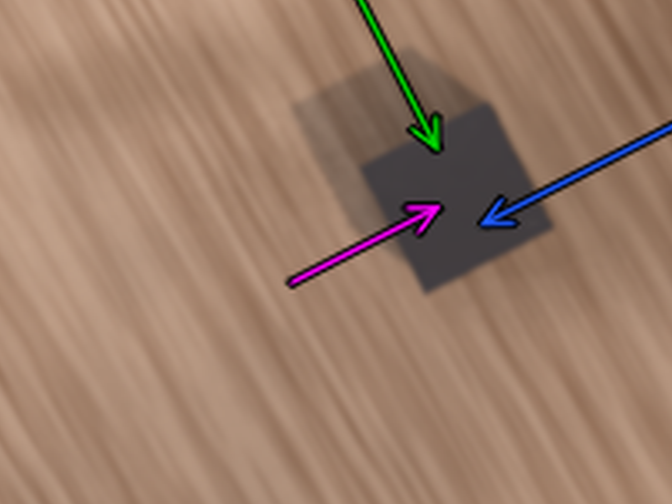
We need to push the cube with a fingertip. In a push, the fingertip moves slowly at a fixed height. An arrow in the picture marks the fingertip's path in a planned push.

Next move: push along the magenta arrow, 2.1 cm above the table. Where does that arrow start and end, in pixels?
From (291, 282) to (437, 207)

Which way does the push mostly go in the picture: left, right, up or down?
right

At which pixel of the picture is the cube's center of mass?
(460, 196)

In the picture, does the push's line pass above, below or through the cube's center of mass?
Through it

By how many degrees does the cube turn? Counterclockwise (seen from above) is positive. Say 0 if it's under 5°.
0
